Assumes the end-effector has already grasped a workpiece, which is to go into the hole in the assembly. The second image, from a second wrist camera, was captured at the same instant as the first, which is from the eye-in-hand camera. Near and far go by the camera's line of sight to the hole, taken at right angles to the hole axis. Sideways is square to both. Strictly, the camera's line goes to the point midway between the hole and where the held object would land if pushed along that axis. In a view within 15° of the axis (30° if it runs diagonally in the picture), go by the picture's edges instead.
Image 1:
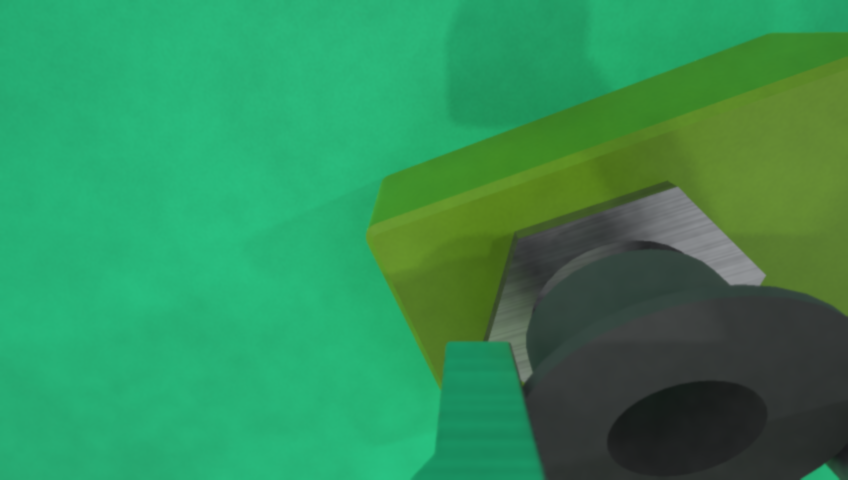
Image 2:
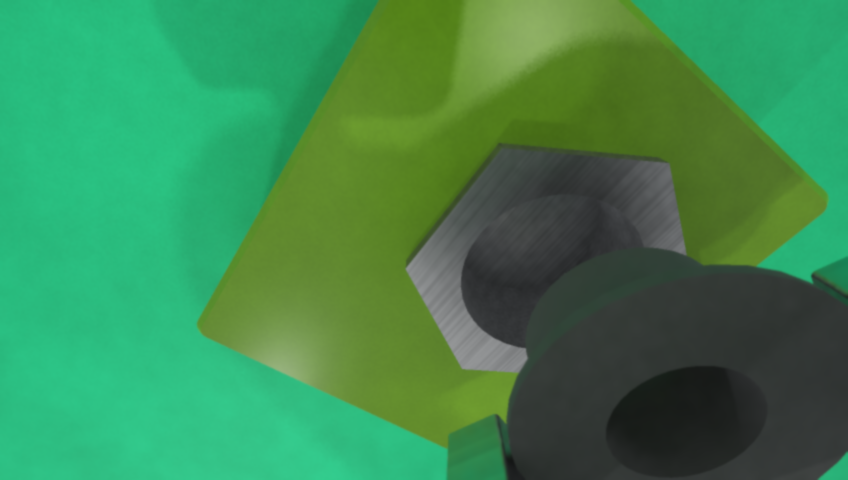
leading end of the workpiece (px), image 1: (624, 332)
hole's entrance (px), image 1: (617, 317)
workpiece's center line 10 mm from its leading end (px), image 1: (651, 378)
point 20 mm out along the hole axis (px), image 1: (666, 389)
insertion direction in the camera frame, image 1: [0.00, -0.45, 0.89]
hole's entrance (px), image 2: (551, 279)
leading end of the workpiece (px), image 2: (624, 335)
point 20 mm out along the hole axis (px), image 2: (586, 348)
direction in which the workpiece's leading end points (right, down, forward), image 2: [0.03, -0.41, 0.91]
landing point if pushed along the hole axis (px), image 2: (594, 290)
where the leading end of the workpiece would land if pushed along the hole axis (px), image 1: (594, 288)
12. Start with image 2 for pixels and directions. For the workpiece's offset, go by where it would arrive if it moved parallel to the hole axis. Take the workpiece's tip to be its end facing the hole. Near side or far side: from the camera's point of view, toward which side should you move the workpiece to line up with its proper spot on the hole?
Near side
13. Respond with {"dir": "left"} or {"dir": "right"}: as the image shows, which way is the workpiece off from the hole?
{"dir": "right"}
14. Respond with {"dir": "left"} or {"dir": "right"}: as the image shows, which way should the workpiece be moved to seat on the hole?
{"dir": "left"}
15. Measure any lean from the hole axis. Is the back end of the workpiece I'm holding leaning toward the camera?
Yes.
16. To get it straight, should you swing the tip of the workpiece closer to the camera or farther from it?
closer
